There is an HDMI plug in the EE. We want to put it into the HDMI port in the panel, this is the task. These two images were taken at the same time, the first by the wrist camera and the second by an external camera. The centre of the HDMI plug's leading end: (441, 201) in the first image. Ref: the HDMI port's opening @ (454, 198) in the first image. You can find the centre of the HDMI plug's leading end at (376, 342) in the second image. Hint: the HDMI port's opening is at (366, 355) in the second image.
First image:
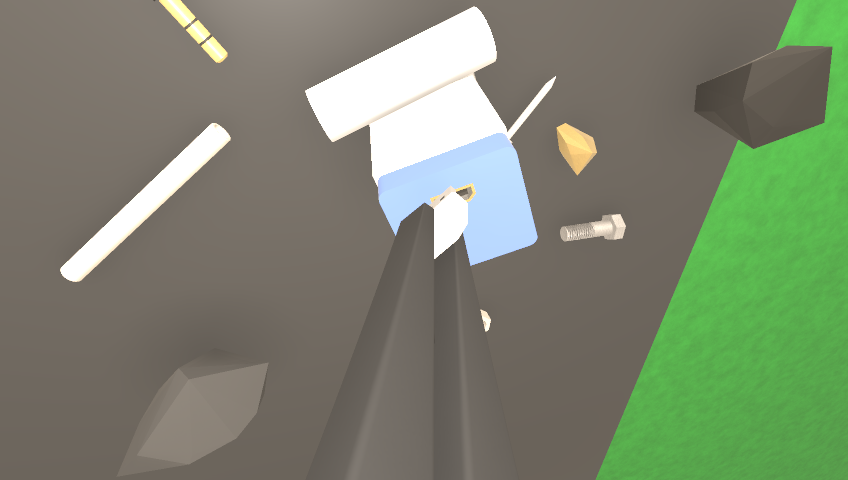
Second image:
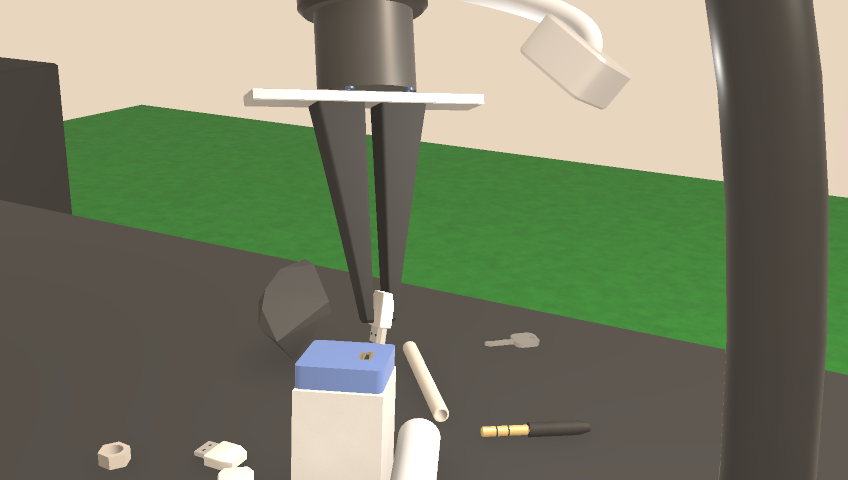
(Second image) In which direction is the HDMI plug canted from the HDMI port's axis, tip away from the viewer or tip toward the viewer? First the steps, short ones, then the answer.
If it were straight, the HDMI plug would be seen about 74° from end-on
It's seen about 83° from end-on
Its back end leans 83 - 74 = 9° away from the viewer, so its tip points toward the viewer
Answer: Toward
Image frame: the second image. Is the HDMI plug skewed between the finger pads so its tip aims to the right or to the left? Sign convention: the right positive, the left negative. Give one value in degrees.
-9
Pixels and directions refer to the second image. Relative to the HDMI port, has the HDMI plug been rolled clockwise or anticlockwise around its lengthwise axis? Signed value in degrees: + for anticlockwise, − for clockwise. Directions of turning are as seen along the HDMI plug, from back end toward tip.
29
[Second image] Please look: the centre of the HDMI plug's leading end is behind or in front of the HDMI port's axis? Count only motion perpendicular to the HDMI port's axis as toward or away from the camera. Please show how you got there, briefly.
The second image: tip at (376, 342), HDMI port at (366, 355)
The first image: tip at (441, 201), HDMI port at (454, 198)
Let g be the gap along the axis, d the offset away from the second image's camera, and s the offset to the right in the second image
s ≈ 5.2 mm
In the second image it looks 7.3 mm out along the axis: 0.96 g + 0.28 d = 7.3
In the first image it looks -4.6 mm across the axis (right is positive): -0.98 d - 0.18 s = -4.6
Solving: g = 6.5 mm, d = 3.7 mm
Answer: Behind
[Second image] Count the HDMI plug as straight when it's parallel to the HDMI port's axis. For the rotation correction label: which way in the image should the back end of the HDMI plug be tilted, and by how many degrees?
Left, 7°
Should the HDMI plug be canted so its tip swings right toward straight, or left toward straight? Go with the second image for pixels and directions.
Right
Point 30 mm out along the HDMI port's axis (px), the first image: (469, 246)
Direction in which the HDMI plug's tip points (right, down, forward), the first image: [0.07, -0.56, 0.82]
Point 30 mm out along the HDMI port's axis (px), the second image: (367, 301)
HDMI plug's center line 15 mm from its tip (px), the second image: (380, 315)
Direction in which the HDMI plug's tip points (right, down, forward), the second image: [-0.14, 0.99, 0.00]
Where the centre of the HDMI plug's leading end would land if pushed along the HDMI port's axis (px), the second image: (376, 353)
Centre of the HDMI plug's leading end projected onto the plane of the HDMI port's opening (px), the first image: (438, 192)
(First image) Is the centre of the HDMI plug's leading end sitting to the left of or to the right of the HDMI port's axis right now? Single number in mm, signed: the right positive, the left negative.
-4.7
